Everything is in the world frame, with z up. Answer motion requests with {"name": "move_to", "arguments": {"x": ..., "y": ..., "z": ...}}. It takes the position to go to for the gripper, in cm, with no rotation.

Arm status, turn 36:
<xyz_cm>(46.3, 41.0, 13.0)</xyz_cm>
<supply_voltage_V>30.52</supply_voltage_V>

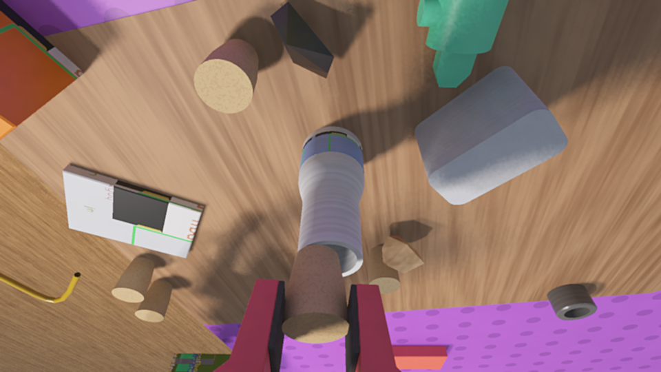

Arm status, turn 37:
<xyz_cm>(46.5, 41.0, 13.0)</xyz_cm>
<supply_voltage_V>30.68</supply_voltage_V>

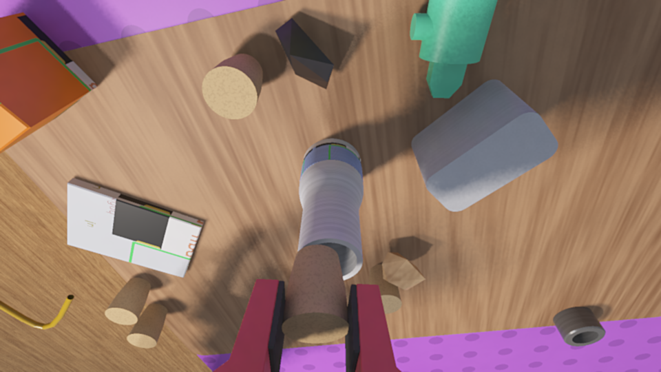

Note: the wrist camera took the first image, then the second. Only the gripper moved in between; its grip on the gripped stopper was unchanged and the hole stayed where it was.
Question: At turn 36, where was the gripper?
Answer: (46.3, 41.0, 13.0)

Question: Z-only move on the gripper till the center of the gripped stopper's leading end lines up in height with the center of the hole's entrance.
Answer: {"name": "move_to", "arguments": {"x": 46.5, "y": 41.0, "z": 12.9}}

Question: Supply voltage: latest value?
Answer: 30.68 V
